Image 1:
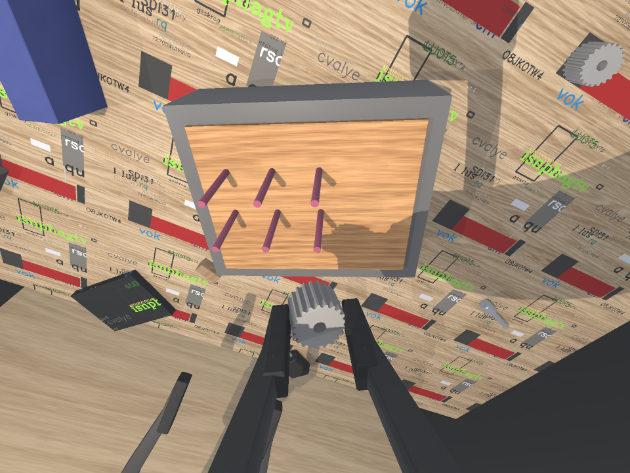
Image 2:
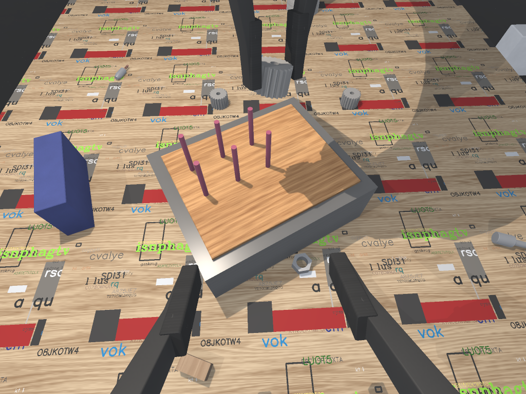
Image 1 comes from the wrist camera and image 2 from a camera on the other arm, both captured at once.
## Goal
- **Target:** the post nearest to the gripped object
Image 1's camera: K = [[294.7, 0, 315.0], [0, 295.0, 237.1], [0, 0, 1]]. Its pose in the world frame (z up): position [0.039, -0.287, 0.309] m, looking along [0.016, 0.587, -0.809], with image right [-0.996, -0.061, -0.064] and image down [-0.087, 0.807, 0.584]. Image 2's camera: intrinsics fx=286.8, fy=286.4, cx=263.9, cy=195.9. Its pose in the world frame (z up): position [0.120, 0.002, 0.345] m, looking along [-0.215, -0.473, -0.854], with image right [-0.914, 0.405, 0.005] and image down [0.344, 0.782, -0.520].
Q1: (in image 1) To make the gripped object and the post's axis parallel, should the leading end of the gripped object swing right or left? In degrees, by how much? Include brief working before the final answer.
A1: Leading end at (311, 301)
20 mm back along its center line: (319, 326)
If it were straight, that would be at (308, 332)
The difference has a component of 10.2 px right
At about 2.03 px/mm, that's 10.2 / 2.03 = 5.0 mm
Its rear end leans asin(5.0 / 20) = 14° that way, so its leading end points left
Answer: 14 degrees right
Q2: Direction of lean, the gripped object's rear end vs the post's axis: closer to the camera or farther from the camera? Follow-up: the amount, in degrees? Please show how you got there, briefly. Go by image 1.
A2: Leading end at (311, 301)
20 mm back along its center line: (319, 326)
If it were straight, that would be at (308, 332)
The difference has a component of 5.0 px closer to the camera
At about 1.28 px/mm, that's 5.0 / 1.28 = 3.9 mm
Its rear end leans asin(3.9 / 20) = 11° that way, so its leading end points farther from the camera
Answer: 11 degrees closer
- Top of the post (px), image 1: (317, 249)
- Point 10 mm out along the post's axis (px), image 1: (316, 259)
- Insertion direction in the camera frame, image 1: [0.06, -0.58, 0.81]
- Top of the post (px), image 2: (268, 132)
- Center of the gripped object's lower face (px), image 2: (269, 90)
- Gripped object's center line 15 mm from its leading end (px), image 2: (273, 70)
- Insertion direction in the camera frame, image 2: [0.00, 0.52, 0.85]
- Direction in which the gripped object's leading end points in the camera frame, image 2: [-0.16, 0.73, 0.67]
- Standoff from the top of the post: 45.4 mm
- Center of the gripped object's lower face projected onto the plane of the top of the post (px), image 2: (268, 132)
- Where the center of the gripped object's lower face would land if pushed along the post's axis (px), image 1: (316, 250)
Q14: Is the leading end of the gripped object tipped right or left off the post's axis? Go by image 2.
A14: Left
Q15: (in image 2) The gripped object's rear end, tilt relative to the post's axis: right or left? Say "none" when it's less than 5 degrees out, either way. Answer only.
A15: Right
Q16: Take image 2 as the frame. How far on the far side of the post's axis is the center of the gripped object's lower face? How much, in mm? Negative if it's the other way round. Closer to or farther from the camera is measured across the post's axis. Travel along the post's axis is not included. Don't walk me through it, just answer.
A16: -0.6
